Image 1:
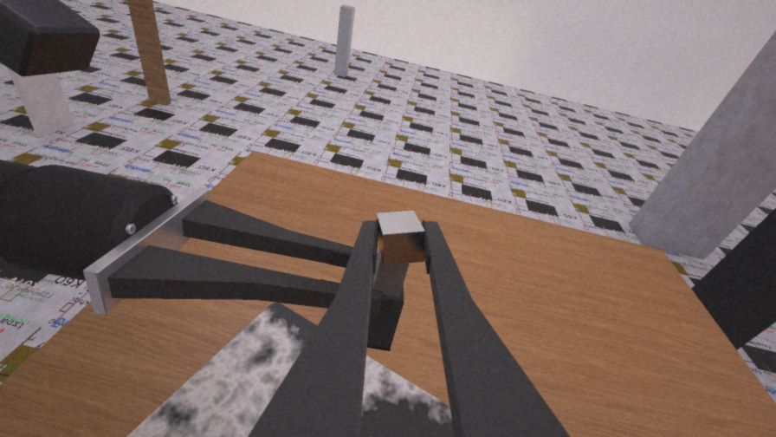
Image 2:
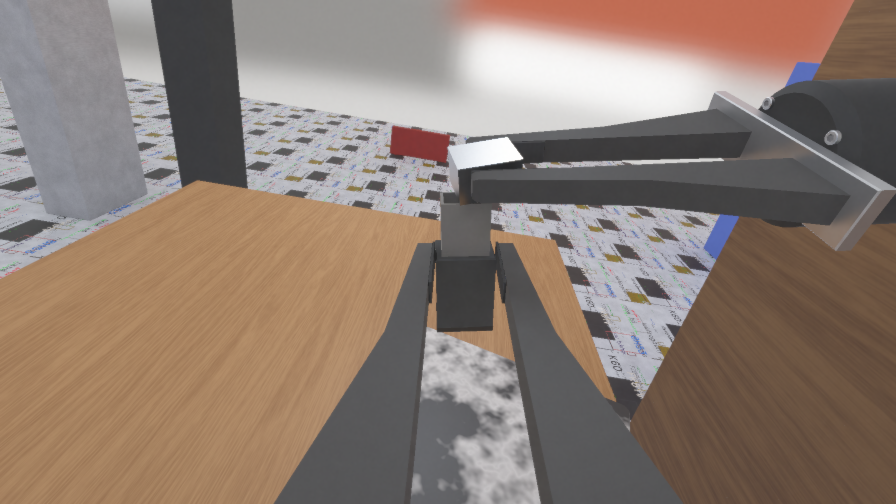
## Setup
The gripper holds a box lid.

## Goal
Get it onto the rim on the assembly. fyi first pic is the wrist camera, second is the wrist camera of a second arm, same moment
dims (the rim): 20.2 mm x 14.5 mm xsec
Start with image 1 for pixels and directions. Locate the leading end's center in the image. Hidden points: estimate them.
(399, 251)
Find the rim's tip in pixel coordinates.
(395, 247)
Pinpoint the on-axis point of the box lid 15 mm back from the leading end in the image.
(399, 223)
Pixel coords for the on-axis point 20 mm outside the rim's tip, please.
(404, 214)
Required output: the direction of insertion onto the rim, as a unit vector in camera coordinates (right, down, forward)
[-0.21, 0.86, 0.46]
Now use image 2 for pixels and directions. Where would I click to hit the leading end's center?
(484, 188)
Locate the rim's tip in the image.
(465, 197)
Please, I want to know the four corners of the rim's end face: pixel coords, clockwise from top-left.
(440, 192), (487, 191), (492, 203), (440, 204)
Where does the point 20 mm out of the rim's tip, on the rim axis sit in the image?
(465, 148)
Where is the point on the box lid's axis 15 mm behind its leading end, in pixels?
(483, 155)
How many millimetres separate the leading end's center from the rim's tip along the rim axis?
3.3 mm
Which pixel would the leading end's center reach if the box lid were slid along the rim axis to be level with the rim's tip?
(484, 196)
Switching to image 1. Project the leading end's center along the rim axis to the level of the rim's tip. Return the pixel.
(398, 256)
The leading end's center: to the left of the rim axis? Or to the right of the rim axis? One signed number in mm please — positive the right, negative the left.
2.4
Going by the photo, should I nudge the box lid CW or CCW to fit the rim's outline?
Nudge it 9° CW.
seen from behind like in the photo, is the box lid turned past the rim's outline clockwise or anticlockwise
anticlockwise
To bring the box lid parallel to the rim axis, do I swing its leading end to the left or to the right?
left
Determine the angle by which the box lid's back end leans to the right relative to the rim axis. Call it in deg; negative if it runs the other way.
-14
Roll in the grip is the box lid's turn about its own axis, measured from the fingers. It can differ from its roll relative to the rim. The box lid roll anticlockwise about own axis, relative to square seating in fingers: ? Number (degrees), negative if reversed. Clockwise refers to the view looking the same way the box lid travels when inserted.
9
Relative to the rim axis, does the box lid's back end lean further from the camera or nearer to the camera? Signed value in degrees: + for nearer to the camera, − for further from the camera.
-2
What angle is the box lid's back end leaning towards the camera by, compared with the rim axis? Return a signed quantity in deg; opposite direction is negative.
-2
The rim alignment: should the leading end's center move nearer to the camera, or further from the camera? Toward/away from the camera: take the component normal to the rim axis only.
further
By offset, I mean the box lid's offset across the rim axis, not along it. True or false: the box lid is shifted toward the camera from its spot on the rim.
True
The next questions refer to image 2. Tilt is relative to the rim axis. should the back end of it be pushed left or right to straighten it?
right
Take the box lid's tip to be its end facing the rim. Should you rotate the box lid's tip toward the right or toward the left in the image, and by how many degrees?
Toward the left, 3°
